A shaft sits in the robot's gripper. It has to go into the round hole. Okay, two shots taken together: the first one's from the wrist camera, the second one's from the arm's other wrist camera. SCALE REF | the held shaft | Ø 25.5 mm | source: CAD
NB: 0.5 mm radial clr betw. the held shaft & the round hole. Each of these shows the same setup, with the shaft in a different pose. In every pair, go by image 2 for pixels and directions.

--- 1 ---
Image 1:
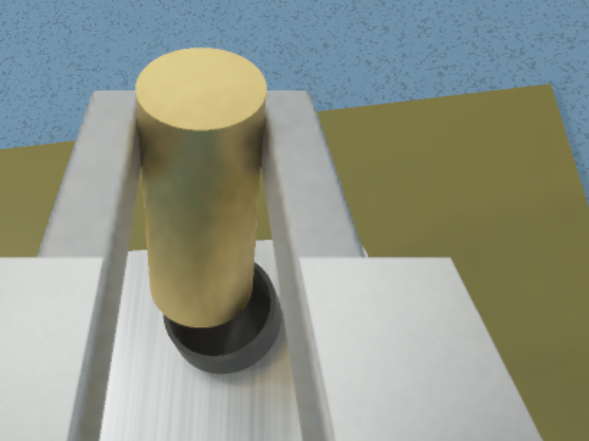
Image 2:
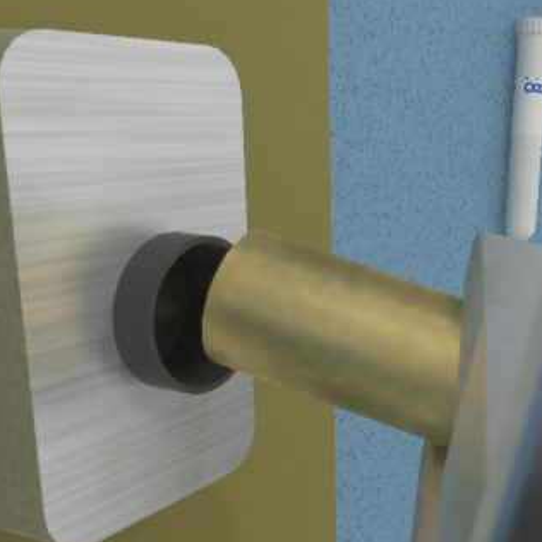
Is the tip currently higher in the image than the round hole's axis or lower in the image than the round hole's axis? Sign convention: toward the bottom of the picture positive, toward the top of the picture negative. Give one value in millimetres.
-4.2
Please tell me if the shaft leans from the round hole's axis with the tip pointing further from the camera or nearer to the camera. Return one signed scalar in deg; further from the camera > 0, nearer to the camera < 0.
-13
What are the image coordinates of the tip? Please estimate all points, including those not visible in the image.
(241, 297)
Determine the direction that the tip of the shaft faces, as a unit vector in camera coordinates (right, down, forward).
[-0.93, -0.32, 0.16]

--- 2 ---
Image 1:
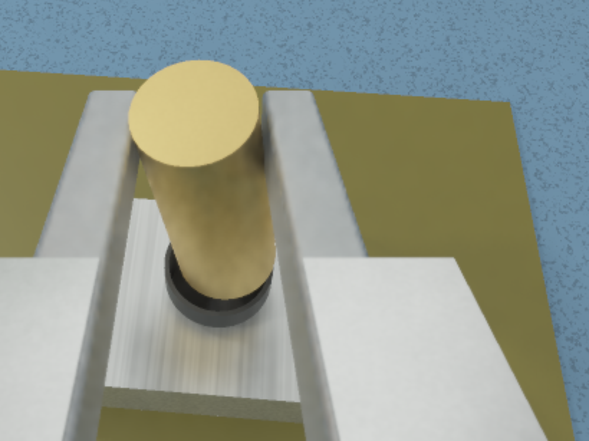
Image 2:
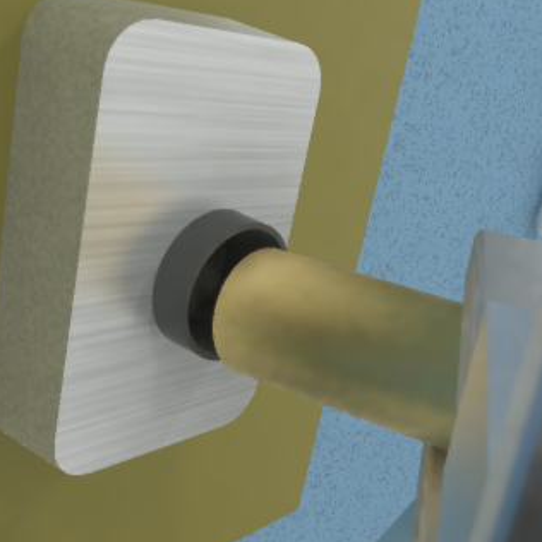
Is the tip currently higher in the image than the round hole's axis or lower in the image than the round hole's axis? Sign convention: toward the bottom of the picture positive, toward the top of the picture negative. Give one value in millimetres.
1.4
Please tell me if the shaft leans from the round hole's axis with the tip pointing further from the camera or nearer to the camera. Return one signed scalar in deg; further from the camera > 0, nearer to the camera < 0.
4
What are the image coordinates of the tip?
(260, 311)
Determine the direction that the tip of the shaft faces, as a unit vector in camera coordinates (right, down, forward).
[-0.87, -0.27, 0.41]

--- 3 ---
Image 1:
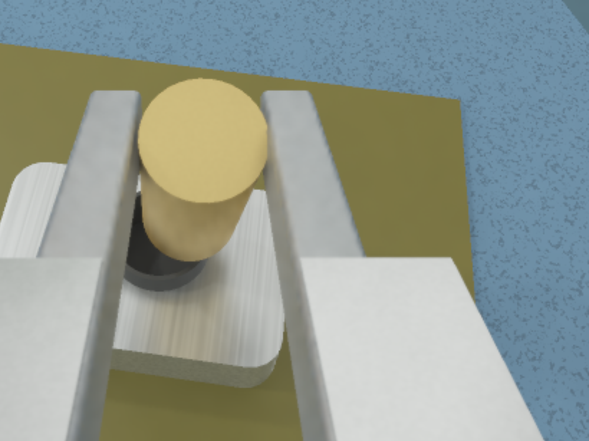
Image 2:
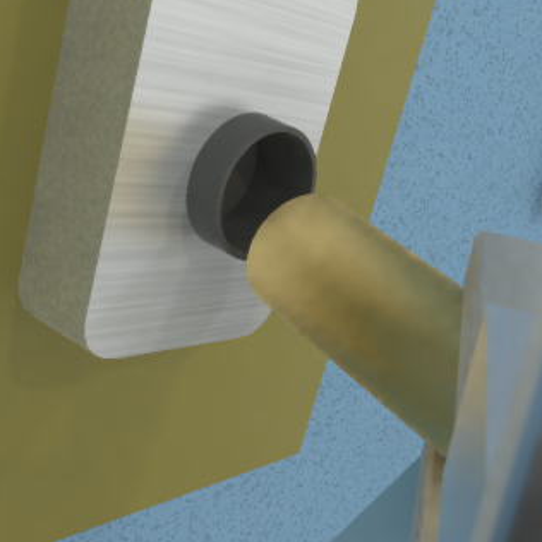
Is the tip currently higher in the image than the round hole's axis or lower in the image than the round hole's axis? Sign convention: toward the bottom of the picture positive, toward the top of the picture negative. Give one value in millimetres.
7.5
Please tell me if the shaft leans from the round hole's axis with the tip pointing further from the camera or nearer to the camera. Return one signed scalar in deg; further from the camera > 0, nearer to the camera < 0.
12
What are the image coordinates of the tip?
(302, 252)
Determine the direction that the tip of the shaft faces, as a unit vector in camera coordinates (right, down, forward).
[-0.68, -0.50, 0.54]
